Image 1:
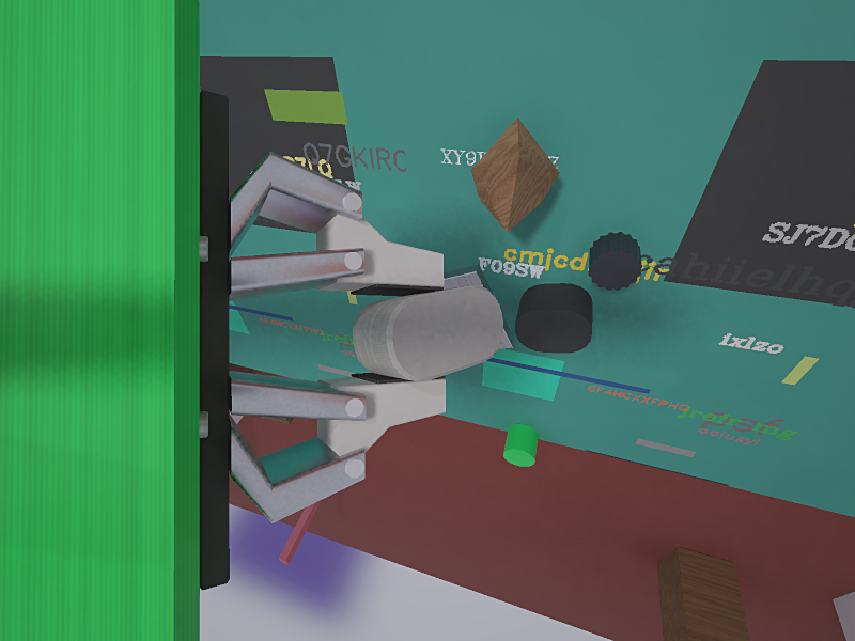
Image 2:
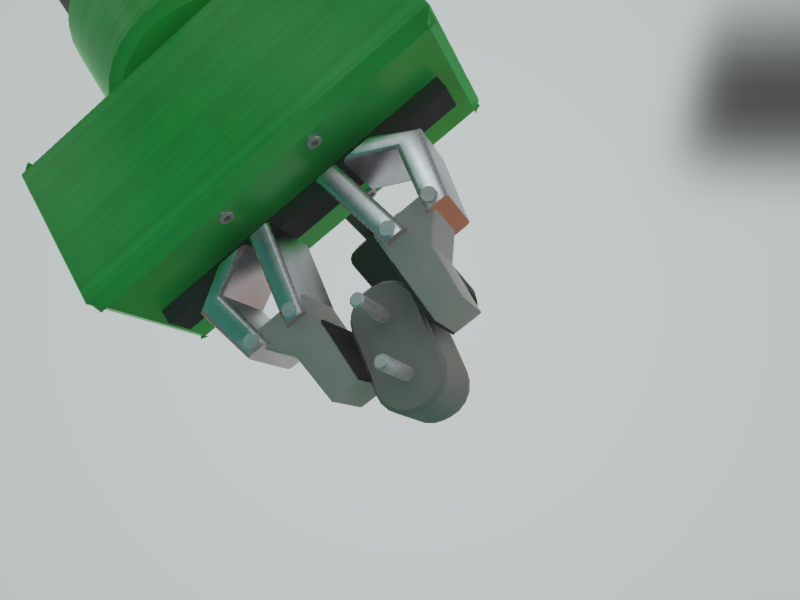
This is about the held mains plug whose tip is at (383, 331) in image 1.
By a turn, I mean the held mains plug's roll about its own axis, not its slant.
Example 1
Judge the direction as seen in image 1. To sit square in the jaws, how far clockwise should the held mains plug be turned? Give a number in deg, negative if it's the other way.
11
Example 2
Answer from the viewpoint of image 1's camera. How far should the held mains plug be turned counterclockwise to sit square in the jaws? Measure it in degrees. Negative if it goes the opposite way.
-11
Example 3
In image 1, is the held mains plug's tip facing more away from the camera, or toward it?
away
